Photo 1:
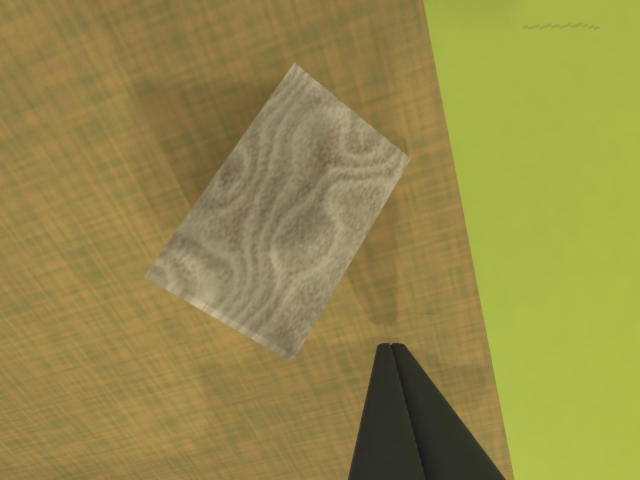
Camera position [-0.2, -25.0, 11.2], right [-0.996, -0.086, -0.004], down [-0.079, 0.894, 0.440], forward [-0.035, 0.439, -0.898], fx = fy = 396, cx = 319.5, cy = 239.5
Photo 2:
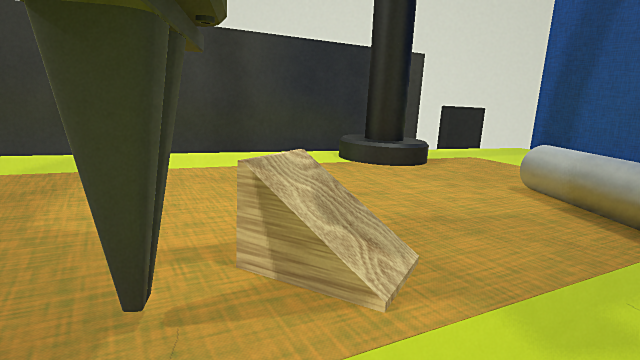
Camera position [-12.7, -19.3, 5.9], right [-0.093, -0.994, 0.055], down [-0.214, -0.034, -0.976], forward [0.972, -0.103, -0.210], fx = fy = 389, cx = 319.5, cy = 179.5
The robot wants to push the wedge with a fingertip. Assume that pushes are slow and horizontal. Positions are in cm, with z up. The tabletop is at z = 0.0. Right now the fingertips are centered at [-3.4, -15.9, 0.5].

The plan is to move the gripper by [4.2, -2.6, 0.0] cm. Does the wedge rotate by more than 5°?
Yes.

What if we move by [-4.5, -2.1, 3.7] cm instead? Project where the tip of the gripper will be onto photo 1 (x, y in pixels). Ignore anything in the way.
[613, 397]
